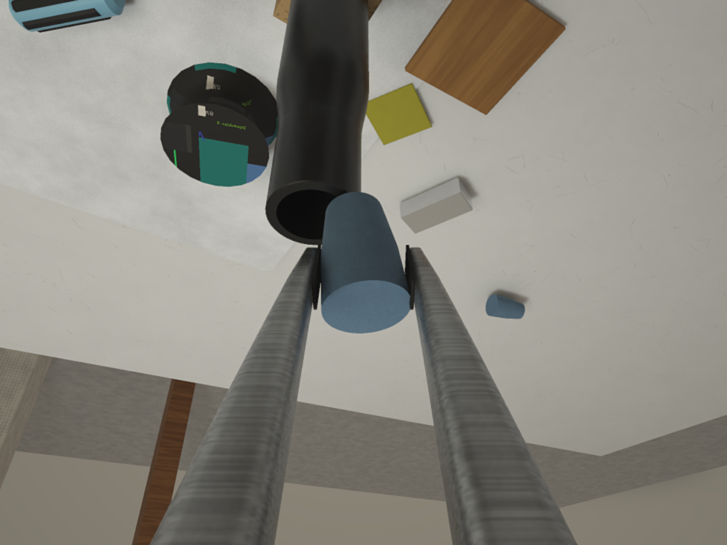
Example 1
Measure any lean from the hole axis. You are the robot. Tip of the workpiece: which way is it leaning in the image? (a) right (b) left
b
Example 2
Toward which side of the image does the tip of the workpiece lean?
Left
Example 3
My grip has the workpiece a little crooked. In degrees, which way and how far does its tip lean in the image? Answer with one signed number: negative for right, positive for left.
6°
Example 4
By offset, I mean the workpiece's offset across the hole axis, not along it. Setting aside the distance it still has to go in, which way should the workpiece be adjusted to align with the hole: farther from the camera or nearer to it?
Farther
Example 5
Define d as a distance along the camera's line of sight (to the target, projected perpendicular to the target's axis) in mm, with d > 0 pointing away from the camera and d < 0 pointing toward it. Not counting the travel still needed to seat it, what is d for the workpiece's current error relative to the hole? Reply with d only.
-4
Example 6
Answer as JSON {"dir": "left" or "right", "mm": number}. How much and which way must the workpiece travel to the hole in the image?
{"dir": "left", "mm": 12}
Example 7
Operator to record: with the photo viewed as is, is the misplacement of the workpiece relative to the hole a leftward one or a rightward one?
Rightward
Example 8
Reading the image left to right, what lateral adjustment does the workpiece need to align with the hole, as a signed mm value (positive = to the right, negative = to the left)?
-12 mm
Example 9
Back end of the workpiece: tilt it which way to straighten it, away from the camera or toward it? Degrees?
Away from the camera, 4°
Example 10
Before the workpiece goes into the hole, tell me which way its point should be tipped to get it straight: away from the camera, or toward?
Toward
